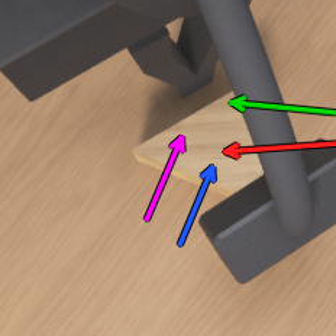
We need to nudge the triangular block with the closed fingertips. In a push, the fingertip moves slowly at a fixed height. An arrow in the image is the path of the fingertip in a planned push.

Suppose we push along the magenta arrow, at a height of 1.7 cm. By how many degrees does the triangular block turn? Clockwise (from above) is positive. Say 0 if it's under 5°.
39
